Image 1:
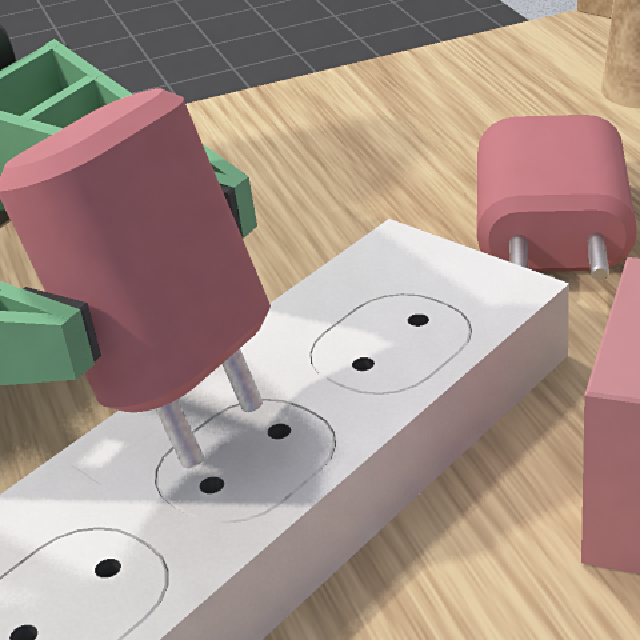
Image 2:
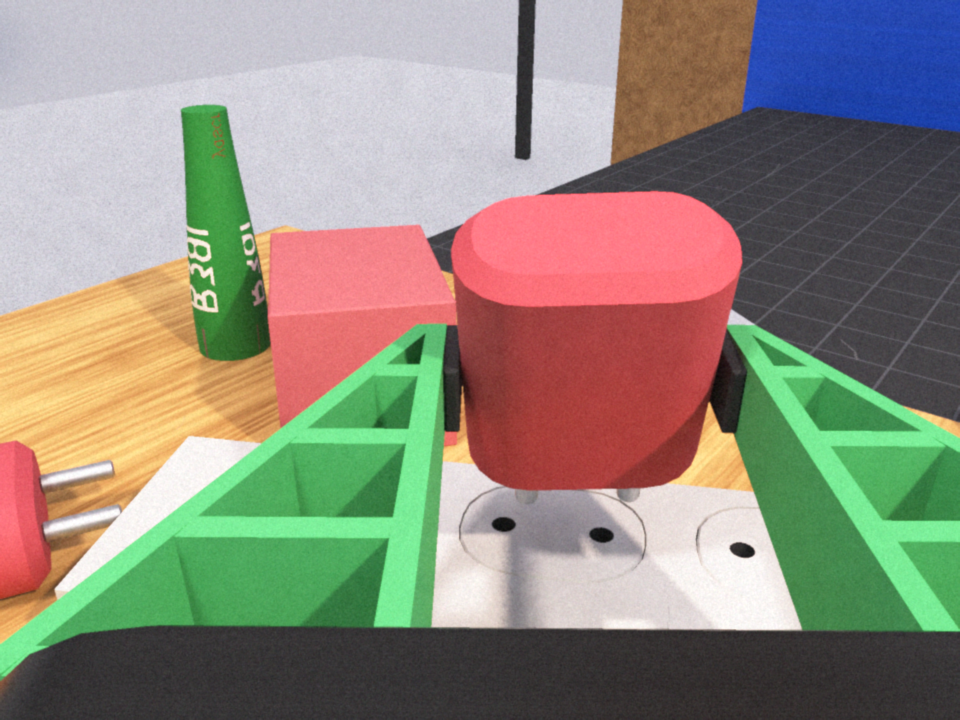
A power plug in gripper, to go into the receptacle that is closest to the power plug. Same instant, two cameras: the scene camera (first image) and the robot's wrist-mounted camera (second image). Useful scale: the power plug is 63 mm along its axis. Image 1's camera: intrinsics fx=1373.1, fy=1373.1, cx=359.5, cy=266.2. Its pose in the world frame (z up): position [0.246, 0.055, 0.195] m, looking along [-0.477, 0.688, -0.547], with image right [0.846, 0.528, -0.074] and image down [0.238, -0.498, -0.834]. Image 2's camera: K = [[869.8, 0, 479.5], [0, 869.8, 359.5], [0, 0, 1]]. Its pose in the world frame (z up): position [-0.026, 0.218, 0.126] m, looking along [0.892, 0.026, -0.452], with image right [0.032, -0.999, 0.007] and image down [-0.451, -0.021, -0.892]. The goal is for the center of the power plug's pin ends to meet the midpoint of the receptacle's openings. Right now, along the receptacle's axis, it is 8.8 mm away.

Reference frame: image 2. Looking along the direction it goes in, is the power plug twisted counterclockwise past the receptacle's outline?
Yes.

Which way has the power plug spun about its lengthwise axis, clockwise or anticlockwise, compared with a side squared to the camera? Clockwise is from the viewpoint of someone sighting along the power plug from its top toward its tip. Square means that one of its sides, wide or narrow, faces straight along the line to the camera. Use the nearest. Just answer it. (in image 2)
Anticlockwise

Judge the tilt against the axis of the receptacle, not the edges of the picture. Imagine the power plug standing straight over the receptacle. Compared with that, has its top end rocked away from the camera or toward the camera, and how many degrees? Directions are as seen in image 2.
Toward the camera, 21 degrees.

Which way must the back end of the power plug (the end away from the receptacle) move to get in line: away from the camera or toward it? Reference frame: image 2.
Away from the camera

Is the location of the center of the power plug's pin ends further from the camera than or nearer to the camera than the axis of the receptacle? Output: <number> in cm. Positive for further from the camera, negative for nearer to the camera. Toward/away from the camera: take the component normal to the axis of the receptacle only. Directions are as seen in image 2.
-0.03

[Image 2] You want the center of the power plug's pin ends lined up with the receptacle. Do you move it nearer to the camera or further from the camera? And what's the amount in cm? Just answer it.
Further, 0.03 cm

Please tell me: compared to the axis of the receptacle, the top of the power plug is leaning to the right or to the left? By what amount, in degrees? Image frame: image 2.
0°

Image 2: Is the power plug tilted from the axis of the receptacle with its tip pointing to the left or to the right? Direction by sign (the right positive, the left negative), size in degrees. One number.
0
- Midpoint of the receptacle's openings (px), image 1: x=246, y=457
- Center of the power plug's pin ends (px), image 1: x=224, y=434
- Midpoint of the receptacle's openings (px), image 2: x=552, y=529
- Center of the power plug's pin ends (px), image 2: x=577, y=495
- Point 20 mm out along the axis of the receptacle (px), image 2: x=557, y=442
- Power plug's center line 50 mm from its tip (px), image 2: x=590, y=303
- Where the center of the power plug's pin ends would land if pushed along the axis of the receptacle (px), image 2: x=574, y=532
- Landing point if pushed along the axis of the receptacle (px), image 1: x=230, y=469
